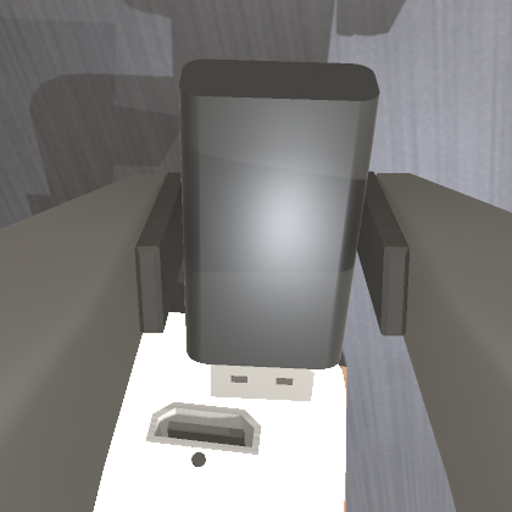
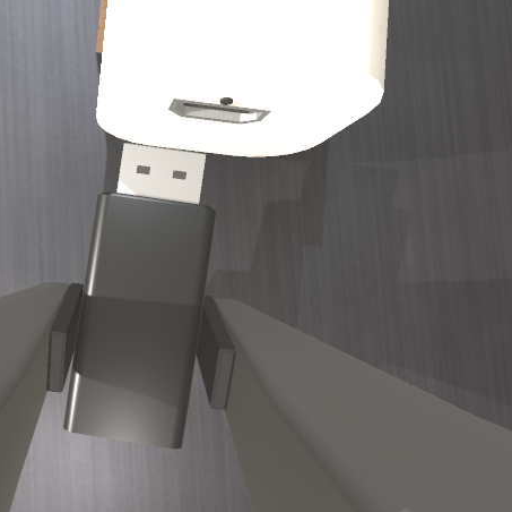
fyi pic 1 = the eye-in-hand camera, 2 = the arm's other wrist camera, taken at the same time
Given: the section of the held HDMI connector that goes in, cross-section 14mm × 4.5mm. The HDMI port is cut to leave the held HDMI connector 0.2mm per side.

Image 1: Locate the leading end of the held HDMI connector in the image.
(260, 386)
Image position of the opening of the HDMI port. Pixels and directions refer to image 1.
(205, 426)
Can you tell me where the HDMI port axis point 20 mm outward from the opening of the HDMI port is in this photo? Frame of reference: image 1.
(195, 338)
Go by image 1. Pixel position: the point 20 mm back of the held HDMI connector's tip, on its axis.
(266, 284)
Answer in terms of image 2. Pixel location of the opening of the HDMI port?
(216, 112)
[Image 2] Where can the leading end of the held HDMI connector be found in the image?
(163, 151)
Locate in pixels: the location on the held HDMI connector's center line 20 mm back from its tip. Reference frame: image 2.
(147, 264)
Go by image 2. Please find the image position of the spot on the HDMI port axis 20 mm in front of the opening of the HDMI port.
(207, 229)
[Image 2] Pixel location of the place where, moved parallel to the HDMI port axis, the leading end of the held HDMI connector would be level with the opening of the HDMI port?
(167, 114)
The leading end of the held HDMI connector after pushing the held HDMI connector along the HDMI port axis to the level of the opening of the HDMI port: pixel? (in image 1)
(261, 413)
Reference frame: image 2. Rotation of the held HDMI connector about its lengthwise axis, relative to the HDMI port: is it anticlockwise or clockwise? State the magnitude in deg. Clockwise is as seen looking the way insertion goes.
6 deg anticlockwise
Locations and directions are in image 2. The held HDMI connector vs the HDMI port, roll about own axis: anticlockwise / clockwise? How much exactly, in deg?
6 deg anticlockwise
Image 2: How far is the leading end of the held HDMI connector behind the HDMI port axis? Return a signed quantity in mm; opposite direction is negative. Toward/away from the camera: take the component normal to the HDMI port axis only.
1
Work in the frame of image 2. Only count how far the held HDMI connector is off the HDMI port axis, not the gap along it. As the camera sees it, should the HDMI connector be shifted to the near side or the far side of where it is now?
the near side
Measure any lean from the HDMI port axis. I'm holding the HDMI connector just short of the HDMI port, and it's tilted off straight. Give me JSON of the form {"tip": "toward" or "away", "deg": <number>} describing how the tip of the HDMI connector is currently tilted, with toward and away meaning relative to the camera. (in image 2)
{"tip": "toward", "deg": 3}
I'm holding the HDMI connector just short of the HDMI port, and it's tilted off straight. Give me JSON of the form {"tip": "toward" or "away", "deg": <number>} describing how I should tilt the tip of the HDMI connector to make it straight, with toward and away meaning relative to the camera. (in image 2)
{"tip": "away", "deg": 3}
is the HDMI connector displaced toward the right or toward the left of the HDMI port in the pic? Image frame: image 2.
toward the left
